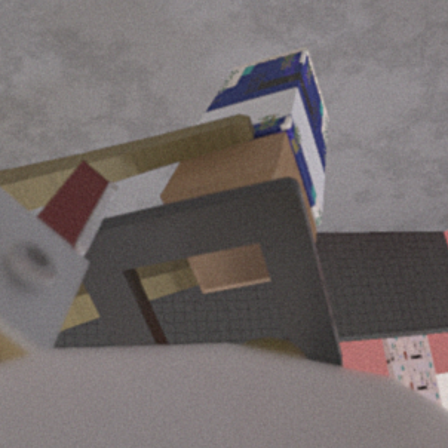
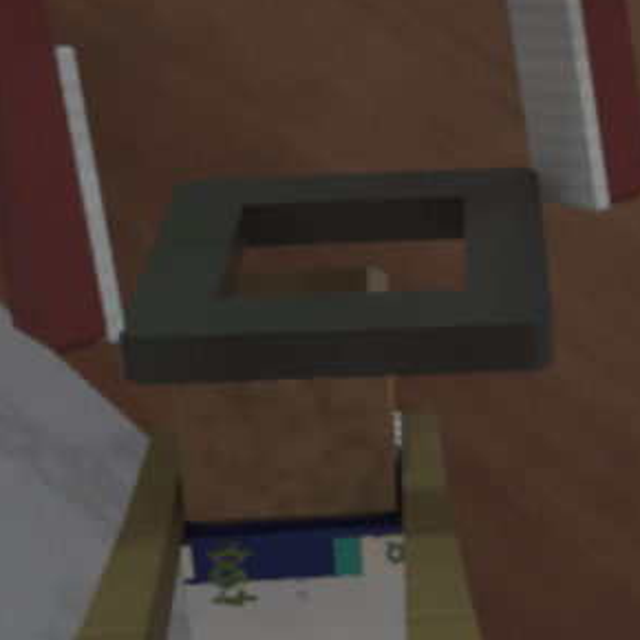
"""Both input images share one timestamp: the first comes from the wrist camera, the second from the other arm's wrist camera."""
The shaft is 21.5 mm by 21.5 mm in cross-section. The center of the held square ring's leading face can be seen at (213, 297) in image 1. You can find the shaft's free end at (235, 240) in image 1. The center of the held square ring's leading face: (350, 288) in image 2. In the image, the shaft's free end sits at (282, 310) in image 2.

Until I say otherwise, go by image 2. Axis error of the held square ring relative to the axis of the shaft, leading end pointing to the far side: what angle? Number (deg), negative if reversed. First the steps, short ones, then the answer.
If it were straight, the held square ring would be seen about 62° from end-on
It's seen about 66° from end-on
Its back end leans 66 - 62 = 4° to the far side, so its leading end points to the near side
So: -4

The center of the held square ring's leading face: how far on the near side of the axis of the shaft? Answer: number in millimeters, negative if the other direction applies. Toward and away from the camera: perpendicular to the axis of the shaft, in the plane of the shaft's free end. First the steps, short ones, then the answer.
Image 2: leading end at (350, 288), shaft at (282, 310)
Image 1: leading end at (213, 297), shaft at (235, 240)
Let g be the gap along the axis, d the offset away from image 2's camera, and s the offset to the right in image 2
s ≈ 7.0 mm
In image 2 it looks 1.5 mm out along the axis: 0.88 g + 0.48 d - 0.01 s = 1.5
In image 1 it looks 10.6 mm out along the axis: 0.55 g - 0.51 d + 0.66 s = 10.6
Solving: g = 5.2 mm, d = -6.2 mm
So: +6.2

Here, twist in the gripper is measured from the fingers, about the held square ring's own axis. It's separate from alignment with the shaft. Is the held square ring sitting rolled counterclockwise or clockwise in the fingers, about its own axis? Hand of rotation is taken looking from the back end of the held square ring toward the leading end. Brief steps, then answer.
Across its leading end, its midline runs from (155, 295) to (546, 281)
Square in the fingers, that would run from (167, 339) to (516, 243)
So it's rolled about 31° clockwise
So: clockwise

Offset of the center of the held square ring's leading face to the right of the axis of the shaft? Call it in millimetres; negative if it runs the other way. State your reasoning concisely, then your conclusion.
Leading end at (350, 288), shaft at (282, 310)
Gap along the axis ≈ 5.2 mm
Pushed straight on, it lands at (353, 334)
Its miss has a component of 68.4 px right
Scale that way ≈ 9.84 px/mm
Offset = 68.4 / 9.84 = 7.0 mm
So: +7.0

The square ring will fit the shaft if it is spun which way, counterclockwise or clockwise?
counterclockwise

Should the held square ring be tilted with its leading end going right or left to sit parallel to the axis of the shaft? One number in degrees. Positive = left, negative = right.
0

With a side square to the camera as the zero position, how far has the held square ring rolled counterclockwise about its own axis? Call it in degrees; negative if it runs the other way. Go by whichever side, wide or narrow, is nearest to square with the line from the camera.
-5
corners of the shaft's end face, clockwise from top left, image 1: (171, 208), (268, 185), (298, 272), (206, 289)
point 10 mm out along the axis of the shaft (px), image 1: (225, 274)
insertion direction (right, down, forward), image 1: [0.18, -0.51, 0.84]
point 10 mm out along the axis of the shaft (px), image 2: (275, 223)
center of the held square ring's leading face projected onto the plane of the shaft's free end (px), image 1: (219, 280)

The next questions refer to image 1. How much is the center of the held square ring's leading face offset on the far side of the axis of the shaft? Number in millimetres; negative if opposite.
+9.3

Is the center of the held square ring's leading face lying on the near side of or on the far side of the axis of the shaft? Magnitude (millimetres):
9.3 mm to the far side
